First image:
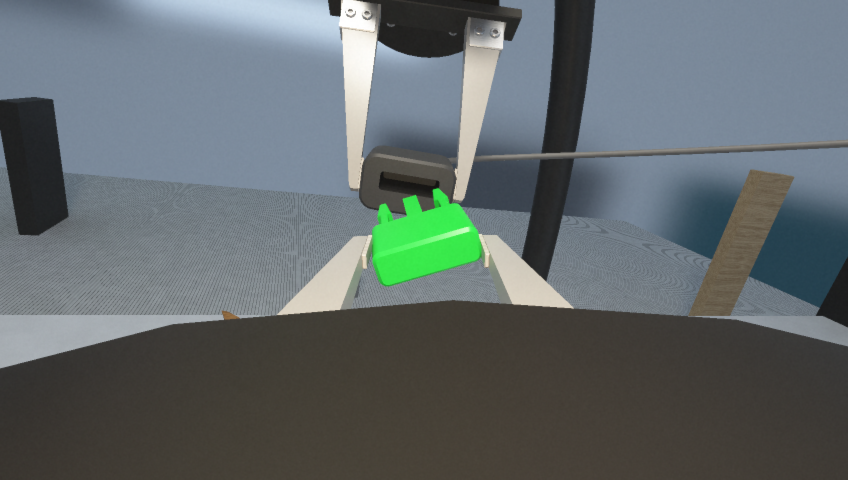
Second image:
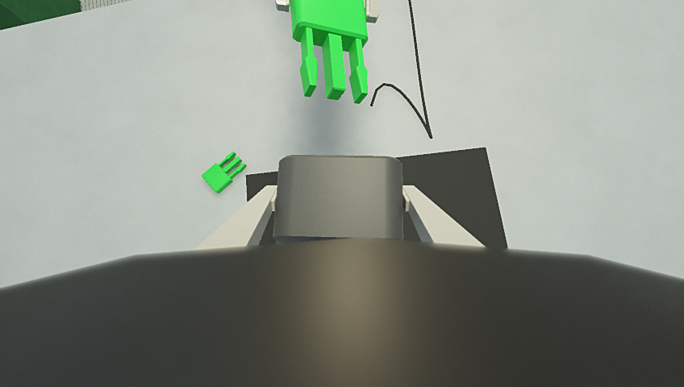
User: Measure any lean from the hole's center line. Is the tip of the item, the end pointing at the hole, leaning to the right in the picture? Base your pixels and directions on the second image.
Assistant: Yes
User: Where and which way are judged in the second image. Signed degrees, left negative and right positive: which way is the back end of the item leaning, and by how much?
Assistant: -7°
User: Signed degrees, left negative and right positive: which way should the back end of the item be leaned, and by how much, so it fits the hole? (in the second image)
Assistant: +7°
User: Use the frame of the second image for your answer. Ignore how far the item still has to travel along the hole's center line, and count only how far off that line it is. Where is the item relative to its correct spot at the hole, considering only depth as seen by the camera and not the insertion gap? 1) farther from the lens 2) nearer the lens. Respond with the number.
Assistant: 1
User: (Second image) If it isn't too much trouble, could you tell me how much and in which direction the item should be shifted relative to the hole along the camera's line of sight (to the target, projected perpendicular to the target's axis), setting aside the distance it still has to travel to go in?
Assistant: 1.2 mm toward the camera
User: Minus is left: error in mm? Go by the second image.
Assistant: -1.9 mm
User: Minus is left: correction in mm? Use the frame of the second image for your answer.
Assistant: 1.9 mm
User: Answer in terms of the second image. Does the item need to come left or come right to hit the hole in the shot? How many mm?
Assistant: Right, 1.9 mm
